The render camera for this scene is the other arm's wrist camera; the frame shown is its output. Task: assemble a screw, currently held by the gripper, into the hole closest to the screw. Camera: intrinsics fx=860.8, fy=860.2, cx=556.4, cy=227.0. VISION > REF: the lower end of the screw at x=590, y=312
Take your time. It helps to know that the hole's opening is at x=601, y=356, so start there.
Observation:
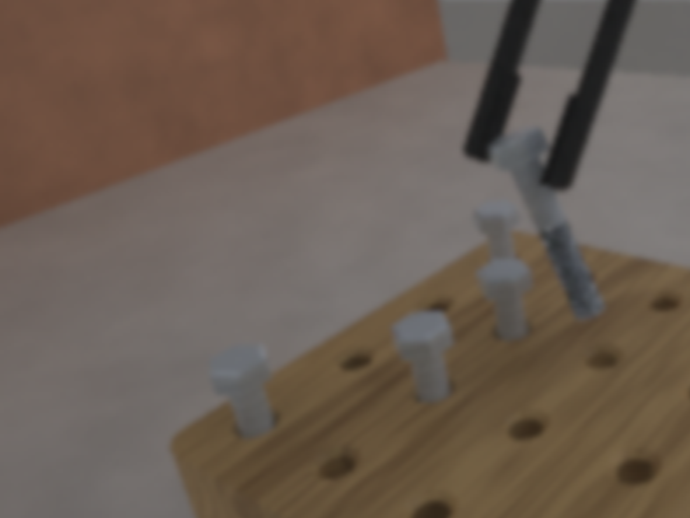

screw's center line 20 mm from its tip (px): x=558, y=241
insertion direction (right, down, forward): [0.11, 0.91, 0.41]
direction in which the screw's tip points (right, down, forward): [0.39, 0.88, 0.28]
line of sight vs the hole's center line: 57°
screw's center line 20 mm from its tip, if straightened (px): x=582, y=238
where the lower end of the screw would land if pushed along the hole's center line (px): x=594, y=351

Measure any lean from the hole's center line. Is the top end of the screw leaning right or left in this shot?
Left.

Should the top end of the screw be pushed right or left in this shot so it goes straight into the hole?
Right.

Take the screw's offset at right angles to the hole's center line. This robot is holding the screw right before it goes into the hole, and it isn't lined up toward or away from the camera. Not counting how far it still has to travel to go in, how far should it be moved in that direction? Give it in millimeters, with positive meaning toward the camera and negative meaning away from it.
+2.6 mm

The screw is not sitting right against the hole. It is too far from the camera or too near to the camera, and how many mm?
Too far from the camera, by 2.6 mm.

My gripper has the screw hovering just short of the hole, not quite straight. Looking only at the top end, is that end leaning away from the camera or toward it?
Away from the camera.
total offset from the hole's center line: 3.0 mm
